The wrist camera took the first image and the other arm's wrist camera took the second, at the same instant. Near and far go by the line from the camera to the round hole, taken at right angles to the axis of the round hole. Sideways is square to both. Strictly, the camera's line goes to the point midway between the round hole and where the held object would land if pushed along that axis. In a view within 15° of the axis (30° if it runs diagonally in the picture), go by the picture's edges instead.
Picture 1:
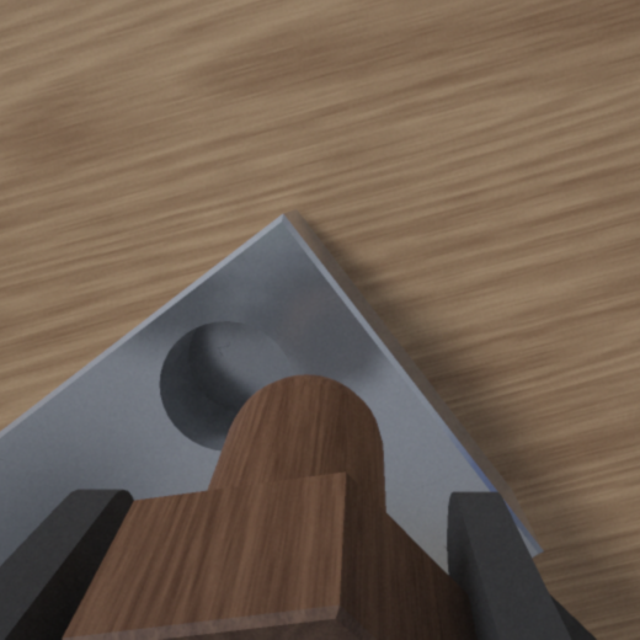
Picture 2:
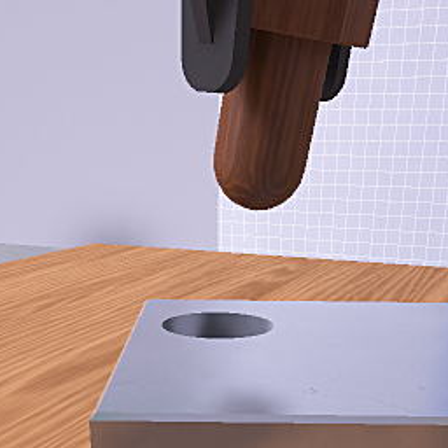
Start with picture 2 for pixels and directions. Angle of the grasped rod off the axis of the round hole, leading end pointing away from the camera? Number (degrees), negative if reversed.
8
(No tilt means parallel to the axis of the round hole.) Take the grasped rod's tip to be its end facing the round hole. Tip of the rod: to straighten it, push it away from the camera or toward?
Toward
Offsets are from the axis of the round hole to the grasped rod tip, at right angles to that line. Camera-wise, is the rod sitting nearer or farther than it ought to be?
farther
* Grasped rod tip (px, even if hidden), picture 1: [311, 412]
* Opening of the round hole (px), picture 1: [227, 387]
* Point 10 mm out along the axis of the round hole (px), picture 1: [214, 406]
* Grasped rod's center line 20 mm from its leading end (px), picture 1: [296, 508]
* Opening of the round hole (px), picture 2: [217, 324]
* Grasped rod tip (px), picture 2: [251, 207]
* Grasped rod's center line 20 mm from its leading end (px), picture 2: [268, 111]
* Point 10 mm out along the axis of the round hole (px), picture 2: [218, 277]
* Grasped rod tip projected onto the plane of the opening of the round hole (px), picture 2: [248, 309]
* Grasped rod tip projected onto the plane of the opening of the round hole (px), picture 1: [320, 366]
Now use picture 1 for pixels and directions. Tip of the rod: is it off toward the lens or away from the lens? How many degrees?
Toward the lens, 11°
